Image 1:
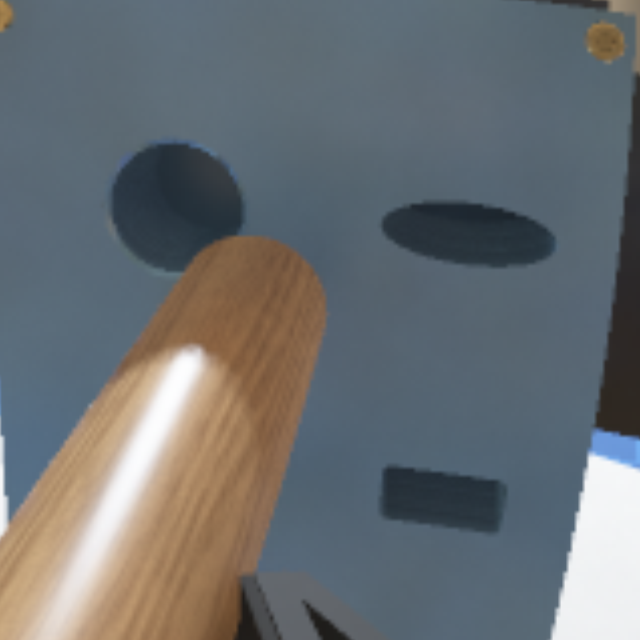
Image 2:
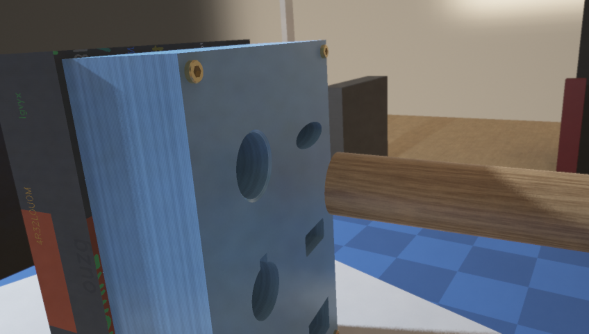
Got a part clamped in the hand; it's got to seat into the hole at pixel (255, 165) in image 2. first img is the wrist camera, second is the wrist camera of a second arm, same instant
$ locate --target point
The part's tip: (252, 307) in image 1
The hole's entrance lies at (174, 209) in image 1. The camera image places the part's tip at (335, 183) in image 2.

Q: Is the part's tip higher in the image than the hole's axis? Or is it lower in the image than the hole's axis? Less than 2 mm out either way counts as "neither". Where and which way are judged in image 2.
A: Lower

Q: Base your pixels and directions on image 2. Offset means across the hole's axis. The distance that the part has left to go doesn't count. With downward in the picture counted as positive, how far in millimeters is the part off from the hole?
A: +4.4 mm

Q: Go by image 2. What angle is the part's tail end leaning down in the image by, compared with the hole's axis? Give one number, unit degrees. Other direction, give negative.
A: +2

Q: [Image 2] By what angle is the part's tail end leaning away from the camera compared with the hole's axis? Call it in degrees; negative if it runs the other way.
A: +1

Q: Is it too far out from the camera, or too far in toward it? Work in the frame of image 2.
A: Too far out from the camera, 20.4 mm.
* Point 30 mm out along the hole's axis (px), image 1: (137, 244)
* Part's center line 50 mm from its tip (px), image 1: (195, 428)
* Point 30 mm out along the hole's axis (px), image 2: (331, 171)
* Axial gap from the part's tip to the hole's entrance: 24.9 mm
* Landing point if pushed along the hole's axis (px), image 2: (278, 178)
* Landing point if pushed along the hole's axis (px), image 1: (271, 271)
